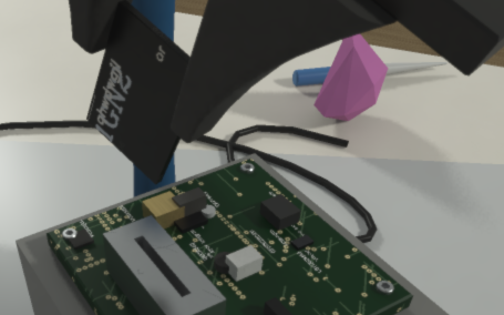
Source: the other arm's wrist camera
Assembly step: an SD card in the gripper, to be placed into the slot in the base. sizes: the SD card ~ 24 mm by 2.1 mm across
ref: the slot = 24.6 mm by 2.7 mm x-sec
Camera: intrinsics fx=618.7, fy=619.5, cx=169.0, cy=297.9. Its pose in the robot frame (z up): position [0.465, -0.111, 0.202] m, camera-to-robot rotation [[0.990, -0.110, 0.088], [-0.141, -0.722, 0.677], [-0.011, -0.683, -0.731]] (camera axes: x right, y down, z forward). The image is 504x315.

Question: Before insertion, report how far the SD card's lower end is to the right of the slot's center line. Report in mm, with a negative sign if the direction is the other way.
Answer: -8
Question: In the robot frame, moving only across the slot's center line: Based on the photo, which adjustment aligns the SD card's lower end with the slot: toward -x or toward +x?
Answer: +x
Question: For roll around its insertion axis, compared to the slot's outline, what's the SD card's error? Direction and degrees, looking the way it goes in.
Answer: Counterclockwise 19°
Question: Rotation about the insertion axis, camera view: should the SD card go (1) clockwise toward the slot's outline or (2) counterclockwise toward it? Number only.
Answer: 1
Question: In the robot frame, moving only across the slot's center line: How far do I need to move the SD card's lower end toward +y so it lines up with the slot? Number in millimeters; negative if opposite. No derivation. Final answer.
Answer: -15
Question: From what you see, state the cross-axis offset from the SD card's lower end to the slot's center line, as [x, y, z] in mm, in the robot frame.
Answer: [6.7, -15.1, 0.0]
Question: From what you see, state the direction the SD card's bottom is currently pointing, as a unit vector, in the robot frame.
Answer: [-0.30, 0.21, -0.93]
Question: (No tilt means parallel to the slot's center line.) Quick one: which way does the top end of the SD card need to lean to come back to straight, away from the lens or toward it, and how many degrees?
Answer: Away from the lens, 12°
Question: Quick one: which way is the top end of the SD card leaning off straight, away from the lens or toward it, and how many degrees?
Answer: Toward the lens, 12°
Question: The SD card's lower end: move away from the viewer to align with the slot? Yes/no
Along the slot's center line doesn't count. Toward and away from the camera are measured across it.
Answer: No
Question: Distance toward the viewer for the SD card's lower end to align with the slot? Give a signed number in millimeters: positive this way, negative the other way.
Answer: +15
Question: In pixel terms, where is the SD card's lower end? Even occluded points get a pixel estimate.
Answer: (123, 150)
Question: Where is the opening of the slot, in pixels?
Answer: (161, 264)
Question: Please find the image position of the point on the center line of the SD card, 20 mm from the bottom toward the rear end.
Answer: (146, 84)
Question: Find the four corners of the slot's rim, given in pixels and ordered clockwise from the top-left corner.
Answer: (133, 238), (142, 235), (191, 293), (181, 297)
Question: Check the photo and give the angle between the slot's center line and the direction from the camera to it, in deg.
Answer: 46°
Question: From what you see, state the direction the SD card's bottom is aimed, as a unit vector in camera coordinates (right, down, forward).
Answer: [-0.31, 0.51, 0.80]
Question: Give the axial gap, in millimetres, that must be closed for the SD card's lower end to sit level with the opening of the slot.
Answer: 24 mm
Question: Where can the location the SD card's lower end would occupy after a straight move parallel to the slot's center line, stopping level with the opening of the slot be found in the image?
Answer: (129, 228)
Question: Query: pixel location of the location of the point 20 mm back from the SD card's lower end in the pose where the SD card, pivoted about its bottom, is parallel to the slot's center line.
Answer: (117, 71)
